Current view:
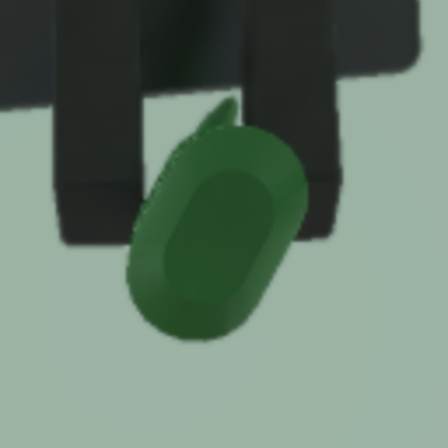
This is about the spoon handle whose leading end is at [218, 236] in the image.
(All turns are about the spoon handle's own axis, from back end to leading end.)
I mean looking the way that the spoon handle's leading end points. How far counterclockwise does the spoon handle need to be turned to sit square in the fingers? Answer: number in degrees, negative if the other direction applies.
-29.7
